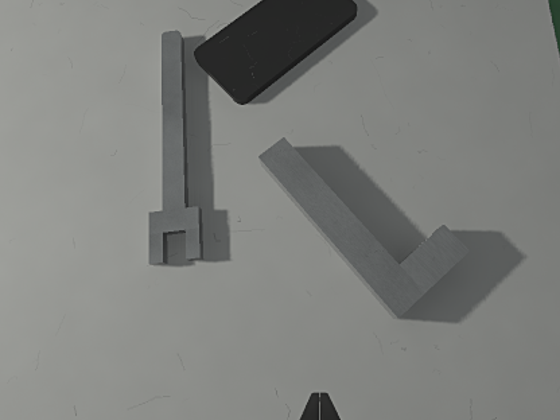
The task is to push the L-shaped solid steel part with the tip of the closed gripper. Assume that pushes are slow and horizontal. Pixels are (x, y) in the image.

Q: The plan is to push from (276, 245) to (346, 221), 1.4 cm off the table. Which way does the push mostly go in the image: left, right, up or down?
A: right

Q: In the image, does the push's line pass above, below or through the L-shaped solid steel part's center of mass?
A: Above it

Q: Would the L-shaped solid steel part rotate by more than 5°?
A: Yes.
